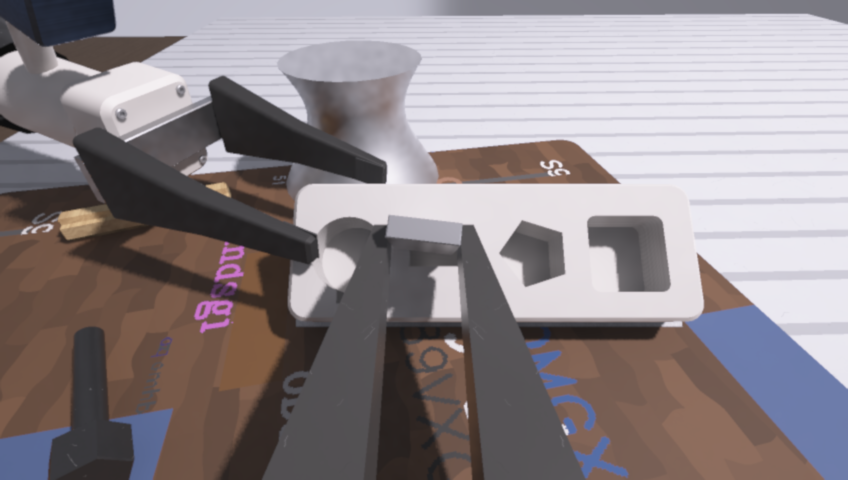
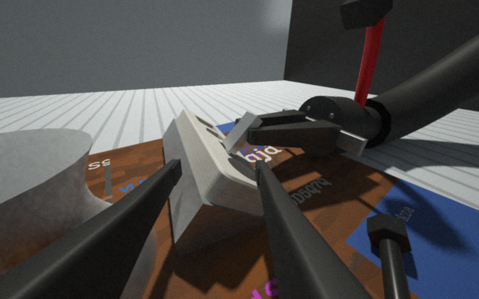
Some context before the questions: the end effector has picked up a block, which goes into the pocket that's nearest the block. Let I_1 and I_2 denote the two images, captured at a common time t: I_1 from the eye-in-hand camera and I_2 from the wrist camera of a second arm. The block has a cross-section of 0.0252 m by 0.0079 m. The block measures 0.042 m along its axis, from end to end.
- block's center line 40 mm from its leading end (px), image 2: [253, 116]
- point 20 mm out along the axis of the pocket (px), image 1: [443, 244]
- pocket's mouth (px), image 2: [227, 148]
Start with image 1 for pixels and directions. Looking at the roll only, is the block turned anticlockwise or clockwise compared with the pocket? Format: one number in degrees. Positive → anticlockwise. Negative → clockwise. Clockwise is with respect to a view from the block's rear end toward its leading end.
-7
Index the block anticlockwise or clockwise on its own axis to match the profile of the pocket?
anticlockwise
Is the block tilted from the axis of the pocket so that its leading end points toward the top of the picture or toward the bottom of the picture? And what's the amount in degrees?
up, 6 degrees
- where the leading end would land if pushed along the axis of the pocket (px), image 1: [424, 243]
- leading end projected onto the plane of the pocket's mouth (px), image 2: [226, 150]
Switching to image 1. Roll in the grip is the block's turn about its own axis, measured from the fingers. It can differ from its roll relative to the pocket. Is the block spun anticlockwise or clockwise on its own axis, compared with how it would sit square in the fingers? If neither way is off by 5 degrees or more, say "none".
clockwise
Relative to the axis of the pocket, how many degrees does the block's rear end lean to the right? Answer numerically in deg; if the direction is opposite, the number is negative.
0
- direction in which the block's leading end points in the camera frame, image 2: [-0.63, 0.77, 0.09]
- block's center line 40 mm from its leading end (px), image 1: [424, 230]
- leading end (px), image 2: [227, 148]
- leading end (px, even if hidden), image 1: [424, 242]
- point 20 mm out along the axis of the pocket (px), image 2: [237, 132]
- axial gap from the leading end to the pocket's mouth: 2.1 mm
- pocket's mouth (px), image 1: [441, 253]
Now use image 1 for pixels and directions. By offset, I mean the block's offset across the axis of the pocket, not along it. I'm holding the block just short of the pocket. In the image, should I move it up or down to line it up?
down
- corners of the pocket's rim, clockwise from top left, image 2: [218, 140], [226, 145], [236, 157], [227, 152]
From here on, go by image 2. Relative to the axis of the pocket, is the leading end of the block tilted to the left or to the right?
left
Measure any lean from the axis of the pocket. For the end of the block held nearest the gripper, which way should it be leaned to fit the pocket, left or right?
left
